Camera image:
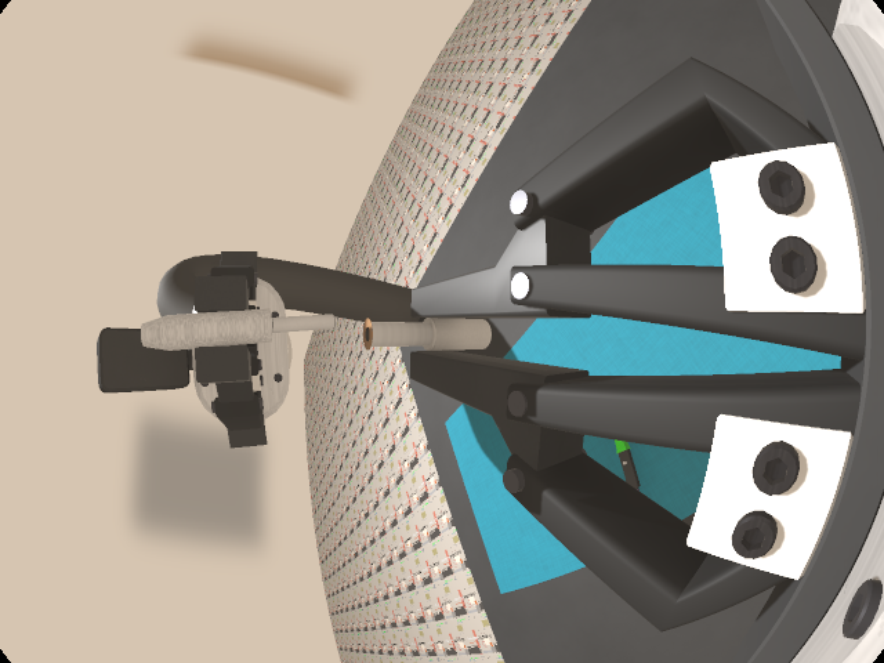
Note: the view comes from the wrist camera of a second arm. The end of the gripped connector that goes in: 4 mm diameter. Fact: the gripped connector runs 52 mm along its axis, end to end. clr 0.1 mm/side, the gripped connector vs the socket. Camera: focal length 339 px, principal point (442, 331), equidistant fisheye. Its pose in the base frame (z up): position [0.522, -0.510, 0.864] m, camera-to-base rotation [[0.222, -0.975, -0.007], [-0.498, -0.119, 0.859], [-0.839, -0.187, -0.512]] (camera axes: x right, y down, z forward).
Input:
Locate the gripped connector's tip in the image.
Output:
(334, 321)

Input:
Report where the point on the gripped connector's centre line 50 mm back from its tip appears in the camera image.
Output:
(152, 334)

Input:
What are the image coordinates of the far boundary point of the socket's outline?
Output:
(365, 334)

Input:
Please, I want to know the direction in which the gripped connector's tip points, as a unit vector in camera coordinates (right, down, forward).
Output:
[0.81, -0.07, 0.59]

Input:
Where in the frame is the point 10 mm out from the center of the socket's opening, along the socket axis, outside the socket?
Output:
(333, 334)

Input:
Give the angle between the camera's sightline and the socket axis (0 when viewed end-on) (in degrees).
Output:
72°

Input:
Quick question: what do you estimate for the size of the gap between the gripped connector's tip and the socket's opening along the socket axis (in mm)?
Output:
9.7 mm

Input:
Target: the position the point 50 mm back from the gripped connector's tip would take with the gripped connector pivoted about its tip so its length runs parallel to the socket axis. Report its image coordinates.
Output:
(156, 319)

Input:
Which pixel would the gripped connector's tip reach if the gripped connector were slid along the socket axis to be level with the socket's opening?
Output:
(367, 321)

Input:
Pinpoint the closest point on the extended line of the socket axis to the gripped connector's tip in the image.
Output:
(334, 334)

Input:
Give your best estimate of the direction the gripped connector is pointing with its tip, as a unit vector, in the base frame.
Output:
[0.24, 0.11, -0.96]

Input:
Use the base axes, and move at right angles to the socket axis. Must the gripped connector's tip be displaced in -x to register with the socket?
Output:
Yes

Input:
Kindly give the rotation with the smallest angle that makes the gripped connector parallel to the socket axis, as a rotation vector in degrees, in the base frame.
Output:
[-6, 3, -1]

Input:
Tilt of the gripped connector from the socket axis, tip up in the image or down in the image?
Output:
Up

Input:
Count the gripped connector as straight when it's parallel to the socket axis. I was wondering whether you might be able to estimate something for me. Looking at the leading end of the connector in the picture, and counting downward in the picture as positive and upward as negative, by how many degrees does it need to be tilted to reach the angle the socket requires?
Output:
+4°

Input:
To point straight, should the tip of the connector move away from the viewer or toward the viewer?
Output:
toward

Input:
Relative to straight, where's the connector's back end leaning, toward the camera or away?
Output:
It's leaning toward the camera.
